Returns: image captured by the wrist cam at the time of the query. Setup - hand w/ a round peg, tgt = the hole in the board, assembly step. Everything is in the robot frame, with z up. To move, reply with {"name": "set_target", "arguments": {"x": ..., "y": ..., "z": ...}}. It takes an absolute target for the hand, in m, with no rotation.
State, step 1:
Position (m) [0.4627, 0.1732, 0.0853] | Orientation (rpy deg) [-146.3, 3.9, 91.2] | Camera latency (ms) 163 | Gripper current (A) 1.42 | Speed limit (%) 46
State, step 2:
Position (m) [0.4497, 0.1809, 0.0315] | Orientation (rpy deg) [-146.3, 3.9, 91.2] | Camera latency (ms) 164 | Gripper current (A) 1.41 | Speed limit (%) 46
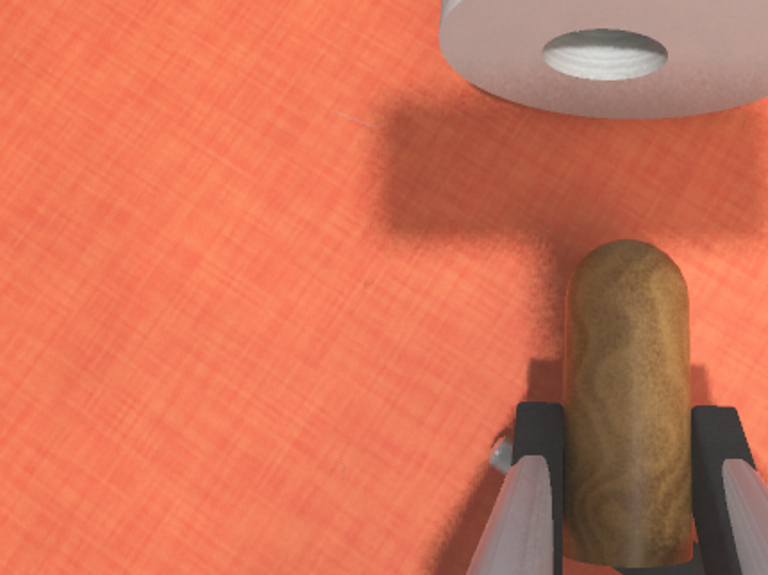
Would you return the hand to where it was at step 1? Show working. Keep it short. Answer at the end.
Now at [0.4497, 0.1809, 0.0315]
Move by [0.0130, -0.0077, 0.0538]
x: 0.4497 + 0.0130 = 0.4627
y: 0.1809 - 0.0077 = 0.1732
z: 0.0315 + 0.0538 = 0.0853
So: {"name": "set_target", "arguments": {"x": 0.4627, "y": 0.1732, "z": 0.0853}}
